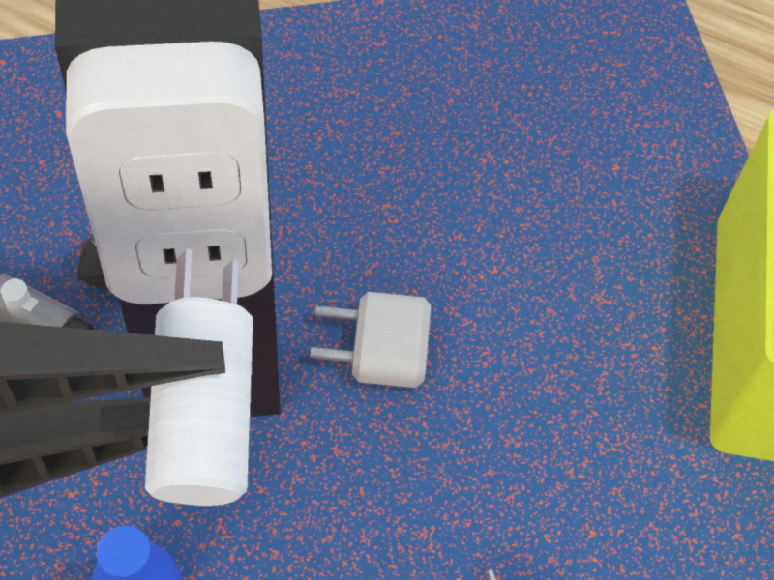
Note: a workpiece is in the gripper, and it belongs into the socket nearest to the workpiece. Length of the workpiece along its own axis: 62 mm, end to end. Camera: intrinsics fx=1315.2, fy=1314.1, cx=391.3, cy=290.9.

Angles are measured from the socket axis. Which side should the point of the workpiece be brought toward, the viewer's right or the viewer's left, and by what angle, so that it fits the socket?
The viewer's left, 5°
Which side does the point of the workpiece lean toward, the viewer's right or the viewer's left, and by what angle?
The viewer's right, 5°
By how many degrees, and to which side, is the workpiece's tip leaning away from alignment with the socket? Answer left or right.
5 degrees, right
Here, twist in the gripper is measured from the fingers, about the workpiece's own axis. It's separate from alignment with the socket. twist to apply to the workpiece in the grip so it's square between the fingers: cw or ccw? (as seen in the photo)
ccw
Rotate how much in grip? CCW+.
+27°
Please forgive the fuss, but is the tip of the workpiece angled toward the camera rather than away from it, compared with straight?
Yes
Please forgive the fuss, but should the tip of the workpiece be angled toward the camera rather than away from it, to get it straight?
No
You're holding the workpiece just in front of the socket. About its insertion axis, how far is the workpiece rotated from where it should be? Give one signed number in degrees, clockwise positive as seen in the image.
+27°
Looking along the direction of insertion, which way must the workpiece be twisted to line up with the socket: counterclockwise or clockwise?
counterclockwise
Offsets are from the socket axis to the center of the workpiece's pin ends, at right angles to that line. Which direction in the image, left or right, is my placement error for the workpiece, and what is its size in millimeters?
Right, 5.9 mm
